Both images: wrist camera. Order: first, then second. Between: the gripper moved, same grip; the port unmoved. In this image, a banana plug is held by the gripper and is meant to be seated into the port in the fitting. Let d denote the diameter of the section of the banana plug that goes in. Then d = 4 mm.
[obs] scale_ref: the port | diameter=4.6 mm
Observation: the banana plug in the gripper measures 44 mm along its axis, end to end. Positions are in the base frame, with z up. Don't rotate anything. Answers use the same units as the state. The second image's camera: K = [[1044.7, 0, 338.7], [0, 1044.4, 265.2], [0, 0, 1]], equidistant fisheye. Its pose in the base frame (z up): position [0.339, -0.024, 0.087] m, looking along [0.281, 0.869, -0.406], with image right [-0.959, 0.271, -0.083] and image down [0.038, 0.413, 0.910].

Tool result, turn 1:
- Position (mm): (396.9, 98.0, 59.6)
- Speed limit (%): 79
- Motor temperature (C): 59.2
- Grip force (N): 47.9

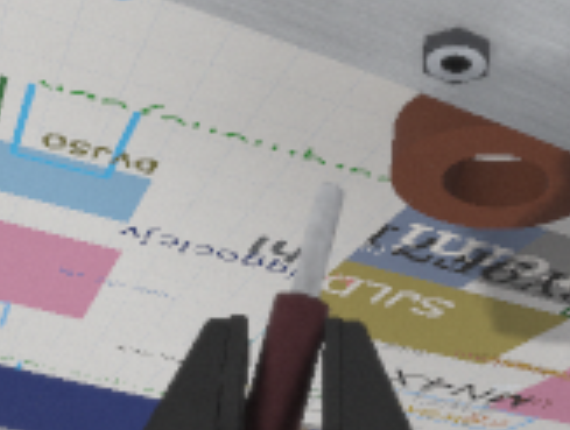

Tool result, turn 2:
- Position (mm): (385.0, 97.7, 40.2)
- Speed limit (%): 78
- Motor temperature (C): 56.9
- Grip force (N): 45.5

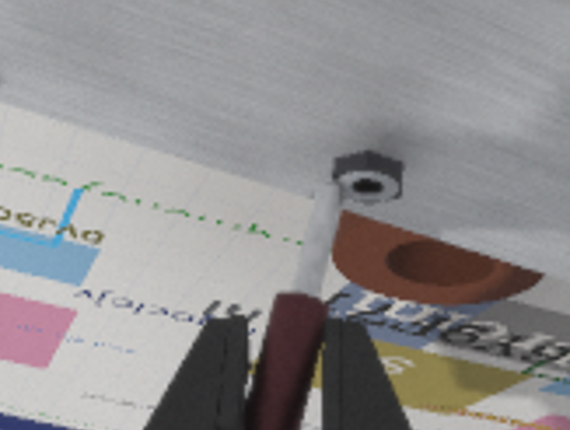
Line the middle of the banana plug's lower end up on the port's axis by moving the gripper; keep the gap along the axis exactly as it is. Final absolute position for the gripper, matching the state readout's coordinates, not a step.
(380.3, 98.9, 40.2)
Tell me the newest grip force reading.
45.5 N
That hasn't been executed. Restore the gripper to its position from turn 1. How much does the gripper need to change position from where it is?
(11.9, 0.3, 19.4)
